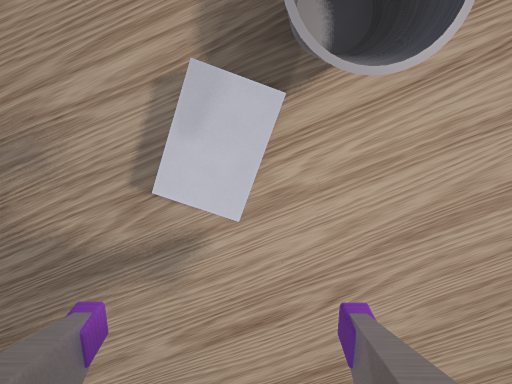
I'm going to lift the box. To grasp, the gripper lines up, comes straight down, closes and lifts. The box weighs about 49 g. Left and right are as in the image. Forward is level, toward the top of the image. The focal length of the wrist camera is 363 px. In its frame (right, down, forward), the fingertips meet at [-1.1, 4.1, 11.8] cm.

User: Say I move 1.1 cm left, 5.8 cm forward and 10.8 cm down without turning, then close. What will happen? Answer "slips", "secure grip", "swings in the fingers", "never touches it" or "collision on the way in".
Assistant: secure grip

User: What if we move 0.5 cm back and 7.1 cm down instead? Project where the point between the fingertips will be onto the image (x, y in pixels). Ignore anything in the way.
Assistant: [234, 241]

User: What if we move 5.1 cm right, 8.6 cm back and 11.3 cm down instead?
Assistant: [314, 324]
